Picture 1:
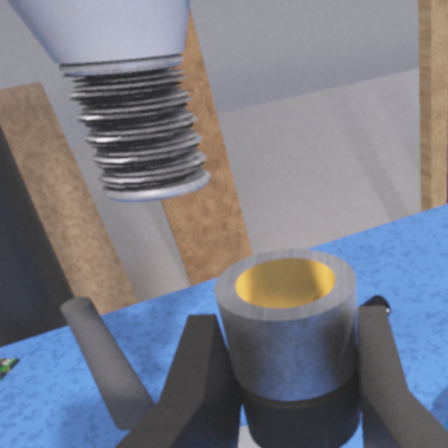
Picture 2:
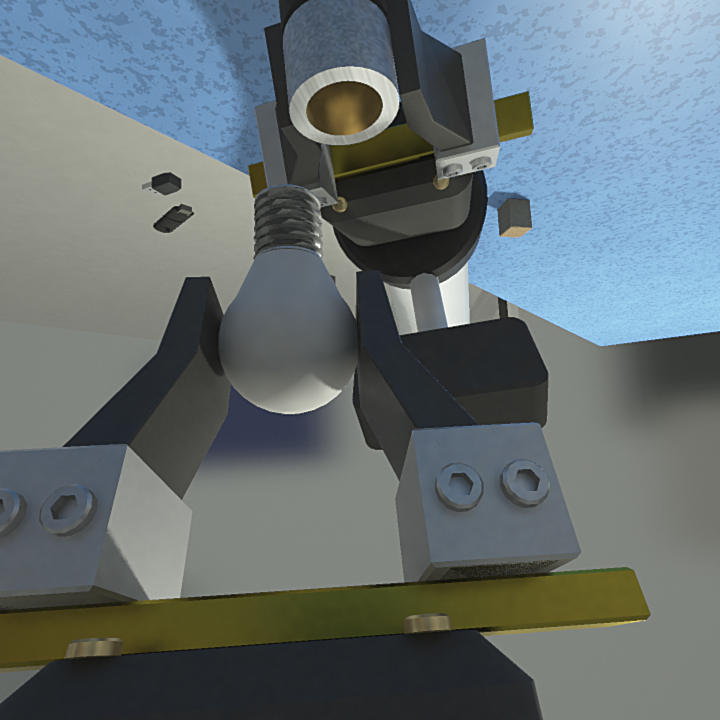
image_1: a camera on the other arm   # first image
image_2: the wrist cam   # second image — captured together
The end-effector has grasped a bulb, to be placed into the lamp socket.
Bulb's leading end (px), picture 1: (158, 187)
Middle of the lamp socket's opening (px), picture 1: (285, 281)
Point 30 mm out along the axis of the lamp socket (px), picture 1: (253, 43)
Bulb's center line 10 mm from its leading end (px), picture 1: (132, 98)
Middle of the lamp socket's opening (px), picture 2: (344, 110)
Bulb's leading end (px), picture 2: (287, 203)
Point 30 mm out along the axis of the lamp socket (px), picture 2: (361, 253)
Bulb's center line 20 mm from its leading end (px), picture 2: (289, 293)
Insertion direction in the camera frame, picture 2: [-0.11, -0.98, 0.14]
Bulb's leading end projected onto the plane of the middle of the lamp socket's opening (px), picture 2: (281, 135)
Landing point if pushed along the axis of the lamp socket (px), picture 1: (188, 292)

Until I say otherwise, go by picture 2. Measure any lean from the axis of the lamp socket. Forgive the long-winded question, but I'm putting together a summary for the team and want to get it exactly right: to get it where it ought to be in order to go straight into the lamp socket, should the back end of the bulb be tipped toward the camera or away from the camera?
Away

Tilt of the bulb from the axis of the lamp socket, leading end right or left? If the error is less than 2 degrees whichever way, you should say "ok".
Right

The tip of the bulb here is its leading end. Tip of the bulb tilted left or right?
Right

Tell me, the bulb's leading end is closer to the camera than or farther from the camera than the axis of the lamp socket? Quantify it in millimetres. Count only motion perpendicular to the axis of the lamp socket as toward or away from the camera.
6 mm farther

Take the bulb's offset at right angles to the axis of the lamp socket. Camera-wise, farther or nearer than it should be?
Farther

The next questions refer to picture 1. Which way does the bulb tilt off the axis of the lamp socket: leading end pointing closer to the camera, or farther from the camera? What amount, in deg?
6 degrees closer
